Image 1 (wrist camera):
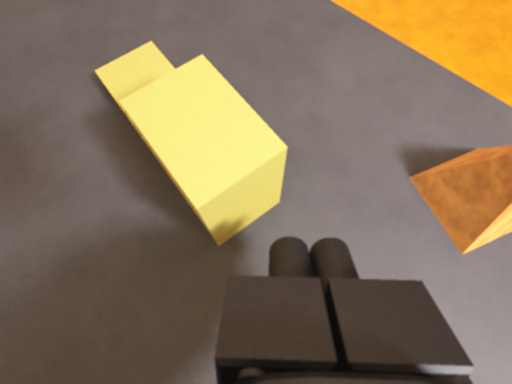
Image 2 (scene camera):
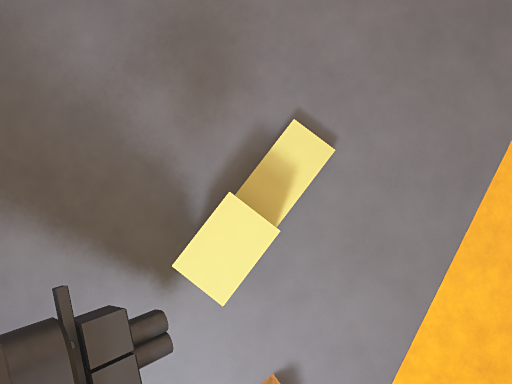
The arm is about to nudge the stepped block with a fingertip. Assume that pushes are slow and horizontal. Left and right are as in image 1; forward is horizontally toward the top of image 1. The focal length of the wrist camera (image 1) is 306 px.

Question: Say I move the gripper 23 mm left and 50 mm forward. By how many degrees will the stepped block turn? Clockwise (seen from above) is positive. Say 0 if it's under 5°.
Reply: -6

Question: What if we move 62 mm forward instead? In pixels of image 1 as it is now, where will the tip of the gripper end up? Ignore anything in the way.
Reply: (298, 115)

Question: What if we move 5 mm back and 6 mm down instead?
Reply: (306, 280)

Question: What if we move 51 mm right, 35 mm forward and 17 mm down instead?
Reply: (411, 187)

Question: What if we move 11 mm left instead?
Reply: (275, 261)

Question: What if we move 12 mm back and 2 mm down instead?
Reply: (309, 298)
